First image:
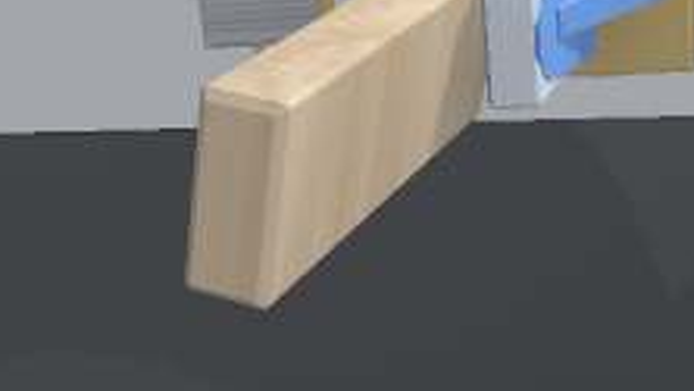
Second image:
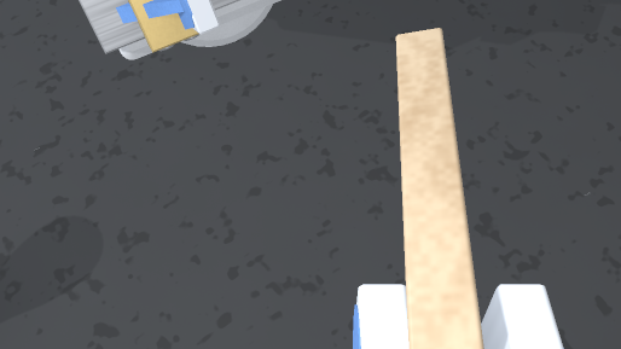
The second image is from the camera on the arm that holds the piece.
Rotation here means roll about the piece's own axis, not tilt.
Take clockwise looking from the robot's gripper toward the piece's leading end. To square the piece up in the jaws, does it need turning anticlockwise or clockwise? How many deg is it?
clockwise, 14°
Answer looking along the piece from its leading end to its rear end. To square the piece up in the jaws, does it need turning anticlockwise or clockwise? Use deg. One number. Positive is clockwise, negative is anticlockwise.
-14
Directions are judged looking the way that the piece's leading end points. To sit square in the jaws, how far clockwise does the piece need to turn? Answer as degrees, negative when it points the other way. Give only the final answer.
14
